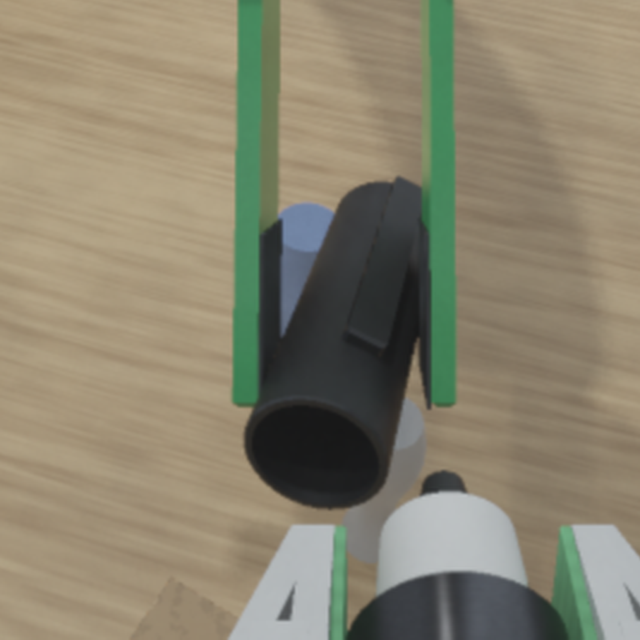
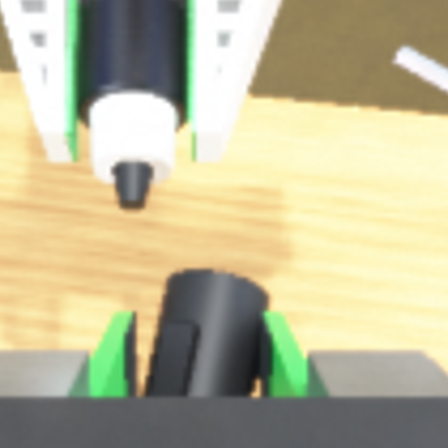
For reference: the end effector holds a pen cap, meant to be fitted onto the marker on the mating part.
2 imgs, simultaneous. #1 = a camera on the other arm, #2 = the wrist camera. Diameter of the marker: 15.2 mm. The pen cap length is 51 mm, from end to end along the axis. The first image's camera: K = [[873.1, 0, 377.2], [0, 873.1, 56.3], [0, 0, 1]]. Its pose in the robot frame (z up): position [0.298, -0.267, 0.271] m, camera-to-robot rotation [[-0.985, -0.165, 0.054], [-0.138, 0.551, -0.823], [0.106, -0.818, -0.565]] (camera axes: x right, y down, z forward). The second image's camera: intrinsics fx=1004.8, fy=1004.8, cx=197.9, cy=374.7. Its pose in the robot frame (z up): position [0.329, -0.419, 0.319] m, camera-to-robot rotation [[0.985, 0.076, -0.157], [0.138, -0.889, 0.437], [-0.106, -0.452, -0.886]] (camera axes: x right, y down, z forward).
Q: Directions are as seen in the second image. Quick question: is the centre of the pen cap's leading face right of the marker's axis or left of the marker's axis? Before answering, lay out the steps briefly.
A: Leading end at (218, 289), marker at (131, 205)
Gap along the axis ≈ 12.1 mm
Pushed straight on, it lands at (218, 226)
Its miss has a component of 86.4 px right
Scale that way ≈ 5.7 px/mm
Offset = 86.4 / 5.7 = 15.2 mm
Final answer: right
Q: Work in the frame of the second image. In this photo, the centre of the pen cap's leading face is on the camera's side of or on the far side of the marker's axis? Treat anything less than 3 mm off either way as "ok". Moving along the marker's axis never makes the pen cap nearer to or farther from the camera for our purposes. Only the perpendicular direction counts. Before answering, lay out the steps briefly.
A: The second image: leading end at (218, 289), marker at (131, 205)
The first image: leading end at (314, 456), marker at (443, 485)
Let g be the gap along the axis, d the offset away from the second image's camera, and s the offset to the right in the second image
s ≈ 15.2 mm
In the second image it looks 14.2 mm out along the axis: 0.91 g + 0.41 d - 0.02 s = 14.2
In the first image it looks 4.2 mm out along the axis: 0.75 g - 0.66 d + 0.04 s = 4.2
Solving: g = 12.2 mm, d = 8.4 mm
Final answer: far side
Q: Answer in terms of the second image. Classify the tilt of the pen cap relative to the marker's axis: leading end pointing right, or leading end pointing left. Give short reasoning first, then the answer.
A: Leading end at (218, 289)
10 mm back along its center line: (208, 342)
If it were straight, that would be at (218, 344)
The difference has a component of 10.6 px left
At about 5.74 px/mm, that's 10.6 / 5.74 = 1.8 mm
Its back end leans asin(1.8 / 10) = 10° that way, so its leading end points right
Final answer: right
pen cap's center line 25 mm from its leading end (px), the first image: (356, 323)
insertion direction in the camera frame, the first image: [0.00, 0.39, -0.92]
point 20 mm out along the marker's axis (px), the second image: (129, 316)
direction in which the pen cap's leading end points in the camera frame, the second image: [0.18, -0.95, 0.26]
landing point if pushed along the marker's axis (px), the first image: (307, 543)
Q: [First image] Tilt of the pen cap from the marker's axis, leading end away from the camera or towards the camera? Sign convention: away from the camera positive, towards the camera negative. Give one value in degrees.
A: 1
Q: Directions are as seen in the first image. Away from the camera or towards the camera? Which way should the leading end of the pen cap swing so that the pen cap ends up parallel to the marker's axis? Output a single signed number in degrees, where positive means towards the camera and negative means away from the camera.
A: 1
